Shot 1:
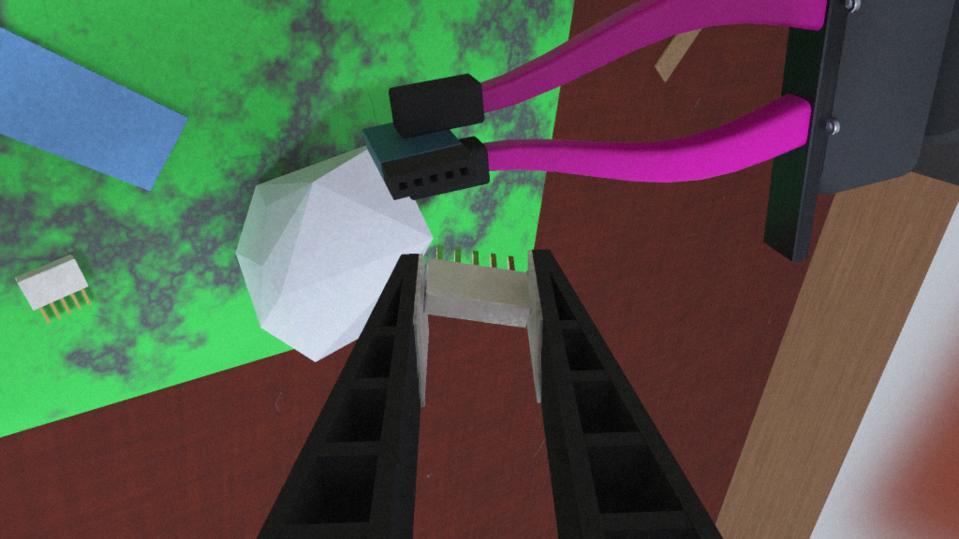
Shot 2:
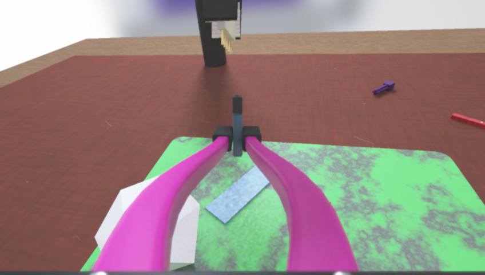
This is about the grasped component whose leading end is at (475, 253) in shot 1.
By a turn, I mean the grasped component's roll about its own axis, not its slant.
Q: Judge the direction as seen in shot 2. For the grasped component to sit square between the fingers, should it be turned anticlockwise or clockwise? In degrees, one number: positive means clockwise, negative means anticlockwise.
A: 12
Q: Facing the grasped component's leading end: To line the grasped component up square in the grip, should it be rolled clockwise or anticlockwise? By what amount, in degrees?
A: Clockwise, 12°
